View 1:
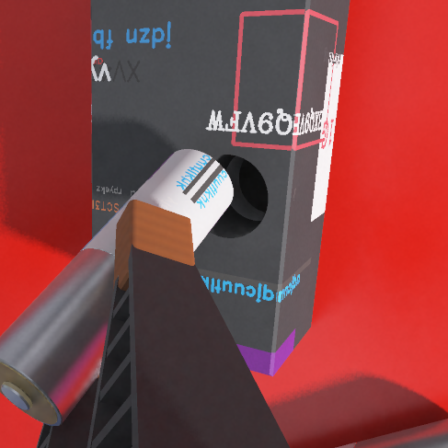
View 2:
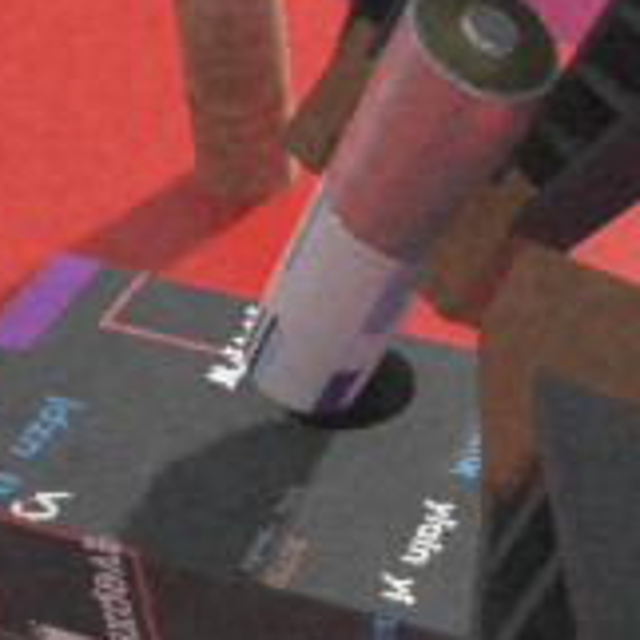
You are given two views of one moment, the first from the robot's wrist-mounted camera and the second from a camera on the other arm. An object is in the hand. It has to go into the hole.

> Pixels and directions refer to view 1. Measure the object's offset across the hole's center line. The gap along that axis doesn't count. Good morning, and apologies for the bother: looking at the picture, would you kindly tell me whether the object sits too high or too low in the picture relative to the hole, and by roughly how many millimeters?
Too high, by 6 mm
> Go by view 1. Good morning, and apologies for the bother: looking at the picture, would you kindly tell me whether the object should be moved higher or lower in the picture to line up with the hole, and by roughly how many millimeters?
Lower, by 6 mm
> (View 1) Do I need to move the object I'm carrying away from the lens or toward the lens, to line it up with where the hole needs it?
I need to move it toward the lens.
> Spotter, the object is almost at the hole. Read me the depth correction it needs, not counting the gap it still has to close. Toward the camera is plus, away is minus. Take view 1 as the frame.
+2 mm
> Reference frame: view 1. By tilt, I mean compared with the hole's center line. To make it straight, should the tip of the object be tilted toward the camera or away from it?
The tip should be tilted 17° away from the camera.
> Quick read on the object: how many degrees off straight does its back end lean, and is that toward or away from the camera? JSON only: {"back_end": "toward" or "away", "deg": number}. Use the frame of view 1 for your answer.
{"back_end": "away", "deg": 17}
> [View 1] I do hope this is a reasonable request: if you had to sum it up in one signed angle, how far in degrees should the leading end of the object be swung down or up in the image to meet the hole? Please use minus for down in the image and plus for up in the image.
-22°
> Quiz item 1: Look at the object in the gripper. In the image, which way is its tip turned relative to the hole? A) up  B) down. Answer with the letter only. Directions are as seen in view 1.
A
